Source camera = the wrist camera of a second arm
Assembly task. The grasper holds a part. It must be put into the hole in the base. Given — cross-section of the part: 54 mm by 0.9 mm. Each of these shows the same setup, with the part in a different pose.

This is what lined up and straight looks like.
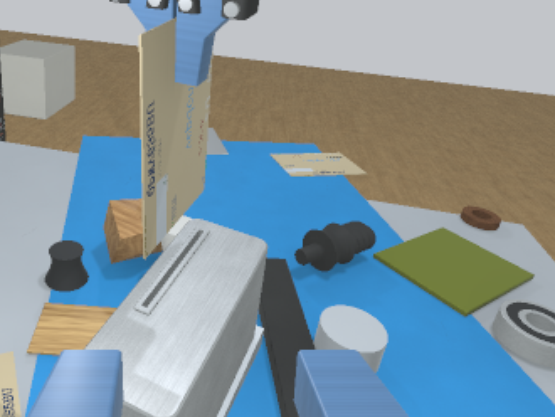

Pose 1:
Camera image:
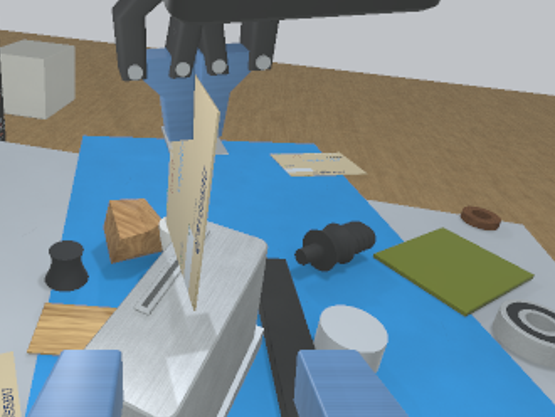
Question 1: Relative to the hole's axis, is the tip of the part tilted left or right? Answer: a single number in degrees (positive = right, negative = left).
-2
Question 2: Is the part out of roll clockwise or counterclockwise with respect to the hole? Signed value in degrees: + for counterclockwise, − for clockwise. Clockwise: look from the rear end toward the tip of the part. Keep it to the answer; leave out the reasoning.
40
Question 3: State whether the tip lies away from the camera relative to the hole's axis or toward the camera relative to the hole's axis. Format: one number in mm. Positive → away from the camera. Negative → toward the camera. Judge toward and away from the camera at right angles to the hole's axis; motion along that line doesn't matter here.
-6
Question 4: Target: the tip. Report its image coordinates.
[179, 262]
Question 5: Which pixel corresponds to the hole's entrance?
[175, 264]
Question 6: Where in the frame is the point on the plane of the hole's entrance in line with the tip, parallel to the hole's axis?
[178, 273]
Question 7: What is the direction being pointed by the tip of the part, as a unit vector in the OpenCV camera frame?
[-0.05, 0.84, 0.54]

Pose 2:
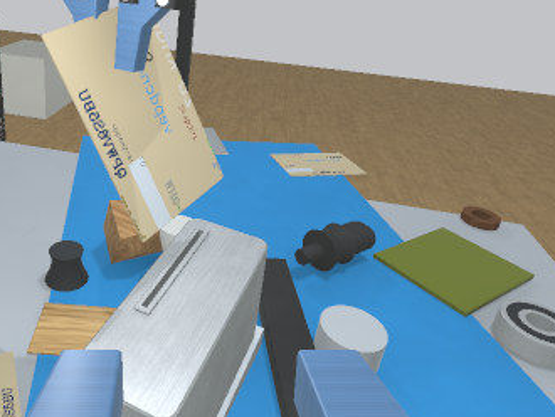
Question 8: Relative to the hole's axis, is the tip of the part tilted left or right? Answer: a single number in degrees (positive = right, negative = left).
25
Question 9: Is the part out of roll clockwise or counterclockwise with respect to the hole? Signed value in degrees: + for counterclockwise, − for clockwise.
-14
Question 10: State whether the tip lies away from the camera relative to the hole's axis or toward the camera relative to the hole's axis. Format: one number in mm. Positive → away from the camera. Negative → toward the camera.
4
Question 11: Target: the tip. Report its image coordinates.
[186, 207]
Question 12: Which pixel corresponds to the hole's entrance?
[175, 264]
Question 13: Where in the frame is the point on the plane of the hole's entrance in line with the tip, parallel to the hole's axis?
[184, 258]
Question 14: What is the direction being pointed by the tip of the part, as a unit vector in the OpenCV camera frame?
[0.40, 0.88, 0.24]

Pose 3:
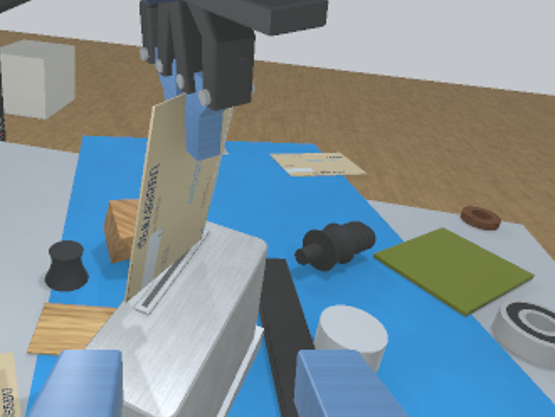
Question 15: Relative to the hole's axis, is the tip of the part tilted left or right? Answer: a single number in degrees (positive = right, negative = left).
-8
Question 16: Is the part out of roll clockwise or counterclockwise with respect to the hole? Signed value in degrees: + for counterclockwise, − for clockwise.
-9
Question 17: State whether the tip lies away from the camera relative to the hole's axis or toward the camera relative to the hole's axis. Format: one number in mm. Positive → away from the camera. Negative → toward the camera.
-7
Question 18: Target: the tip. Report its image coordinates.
[166, 267]
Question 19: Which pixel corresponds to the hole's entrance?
[175, 264]
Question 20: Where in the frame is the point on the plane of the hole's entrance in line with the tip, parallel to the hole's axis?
[166, 275]
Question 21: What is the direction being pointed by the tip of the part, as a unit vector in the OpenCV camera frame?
[-0.15, 0.83, 0.53]

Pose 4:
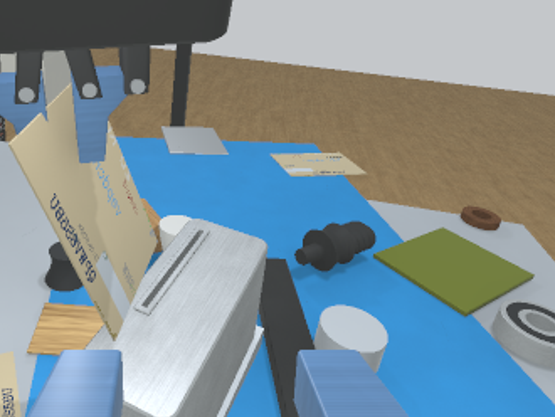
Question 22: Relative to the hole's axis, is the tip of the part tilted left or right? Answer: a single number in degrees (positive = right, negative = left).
18
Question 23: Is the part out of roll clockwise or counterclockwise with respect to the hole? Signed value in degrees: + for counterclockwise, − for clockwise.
12
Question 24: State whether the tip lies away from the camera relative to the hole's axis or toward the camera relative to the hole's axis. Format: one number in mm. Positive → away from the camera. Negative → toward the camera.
-18
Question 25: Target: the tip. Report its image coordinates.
[138, 286]
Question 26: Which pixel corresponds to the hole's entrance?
[175, 264]
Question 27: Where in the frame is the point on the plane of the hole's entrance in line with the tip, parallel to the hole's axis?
[138, 294]
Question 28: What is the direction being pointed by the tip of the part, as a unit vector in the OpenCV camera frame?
[0.29, 0.83, 0.48]
